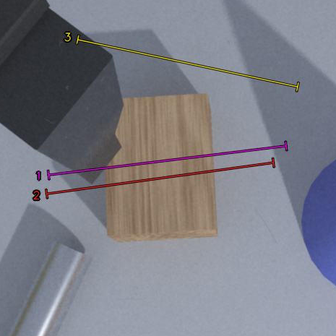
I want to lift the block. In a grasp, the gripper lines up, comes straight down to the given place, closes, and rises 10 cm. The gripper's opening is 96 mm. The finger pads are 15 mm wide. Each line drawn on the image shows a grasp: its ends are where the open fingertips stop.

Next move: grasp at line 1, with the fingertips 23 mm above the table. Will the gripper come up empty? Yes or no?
No
